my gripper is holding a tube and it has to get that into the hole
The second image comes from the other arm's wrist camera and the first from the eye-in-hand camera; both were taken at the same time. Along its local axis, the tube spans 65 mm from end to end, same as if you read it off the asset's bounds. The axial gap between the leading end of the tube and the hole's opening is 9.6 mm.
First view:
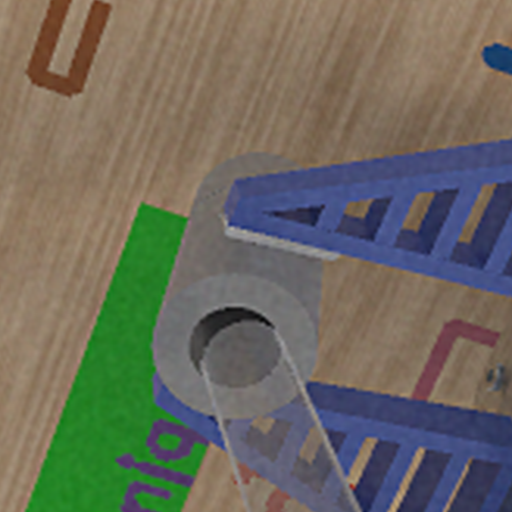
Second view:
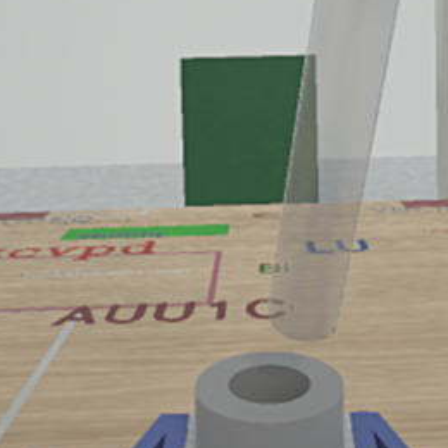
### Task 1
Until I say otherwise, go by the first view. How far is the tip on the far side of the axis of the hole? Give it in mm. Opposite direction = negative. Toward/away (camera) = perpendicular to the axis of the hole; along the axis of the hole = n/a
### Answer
-4.7
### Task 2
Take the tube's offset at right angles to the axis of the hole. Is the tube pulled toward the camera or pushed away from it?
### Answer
pulled
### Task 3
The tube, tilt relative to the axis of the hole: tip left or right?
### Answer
left
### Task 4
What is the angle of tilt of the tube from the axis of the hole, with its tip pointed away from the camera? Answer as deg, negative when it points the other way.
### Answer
5
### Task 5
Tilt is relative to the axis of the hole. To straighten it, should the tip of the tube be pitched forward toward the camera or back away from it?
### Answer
The tip should be pitched forward toward the camera.
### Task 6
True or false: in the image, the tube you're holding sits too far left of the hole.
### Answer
False
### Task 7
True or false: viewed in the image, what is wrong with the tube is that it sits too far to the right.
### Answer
True
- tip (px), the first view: (242, 356)
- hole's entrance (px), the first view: (235, 347)
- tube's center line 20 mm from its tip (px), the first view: (275, 441)
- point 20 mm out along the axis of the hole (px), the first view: (218, 435)
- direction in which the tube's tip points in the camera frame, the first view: [-0.31, -0.22, 0.92]
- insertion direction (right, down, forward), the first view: [-0.04, -0.26, 0.96]
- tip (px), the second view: (302, 320)
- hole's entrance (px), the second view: (269, 383)
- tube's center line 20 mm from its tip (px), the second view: (322, 199)
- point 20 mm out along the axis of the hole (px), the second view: (268, 251)
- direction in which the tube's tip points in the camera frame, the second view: [-0.13, 0.95, 0.29]
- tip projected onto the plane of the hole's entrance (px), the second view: (302, 383)
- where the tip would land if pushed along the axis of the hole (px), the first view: (249, 318)
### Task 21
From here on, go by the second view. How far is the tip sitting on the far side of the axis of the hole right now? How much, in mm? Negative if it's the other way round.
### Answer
-0.1
